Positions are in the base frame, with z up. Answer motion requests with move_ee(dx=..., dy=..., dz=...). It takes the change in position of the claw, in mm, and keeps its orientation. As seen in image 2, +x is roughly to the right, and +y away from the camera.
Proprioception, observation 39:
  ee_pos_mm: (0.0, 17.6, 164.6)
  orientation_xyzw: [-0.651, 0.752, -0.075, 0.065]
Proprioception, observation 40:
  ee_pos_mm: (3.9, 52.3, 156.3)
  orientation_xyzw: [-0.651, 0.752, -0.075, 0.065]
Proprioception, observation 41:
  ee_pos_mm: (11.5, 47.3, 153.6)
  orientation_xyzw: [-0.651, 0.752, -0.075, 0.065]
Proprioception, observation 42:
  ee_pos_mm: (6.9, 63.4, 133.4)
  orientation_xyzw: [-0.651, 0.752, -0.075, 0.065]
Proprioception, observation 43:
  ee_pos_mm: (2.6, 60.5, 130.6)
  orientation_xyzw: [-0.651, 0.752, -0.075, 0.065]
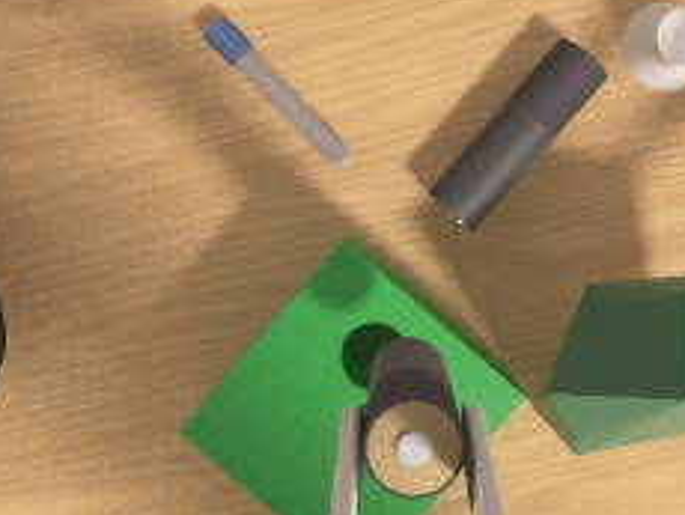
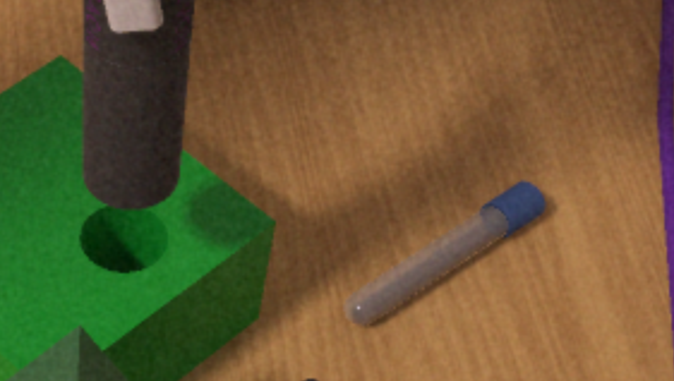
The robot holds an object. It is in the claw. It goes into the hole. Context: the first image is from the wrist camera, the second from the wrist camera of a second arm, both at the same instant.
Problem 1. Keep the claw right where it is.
move_ee(dx=0.0, dy=0.0, dz=0.0)
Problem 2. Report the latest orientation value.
[-0.651, 0.752, -0.075, 0.065]
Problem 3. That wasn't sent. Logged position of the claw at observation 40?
(3.9, 52.3, 156.3)
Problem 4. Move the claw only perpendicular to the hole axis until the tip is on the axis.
move_ee(dx=-0.3, dy=10.2, dz=0.0)
